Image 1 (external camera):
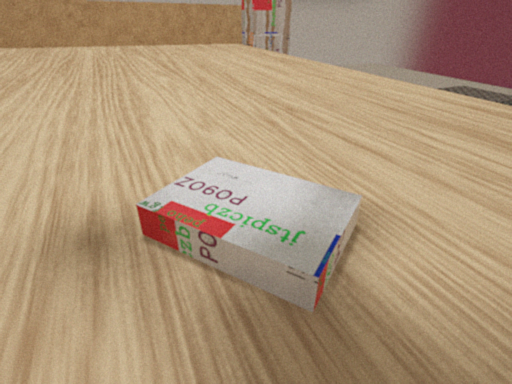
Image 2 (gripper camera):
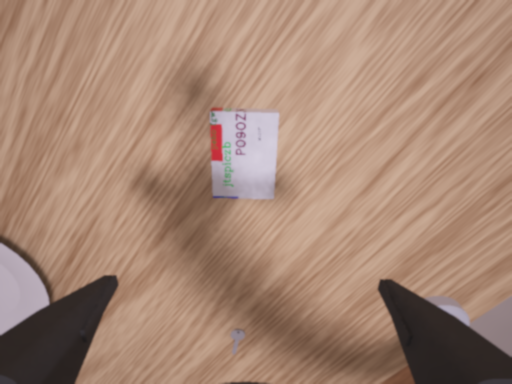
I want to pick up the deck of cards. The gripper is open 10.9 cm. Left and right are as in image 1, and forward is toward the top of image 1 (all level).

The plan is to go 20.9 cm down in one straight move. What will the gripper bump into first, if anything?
Nothing
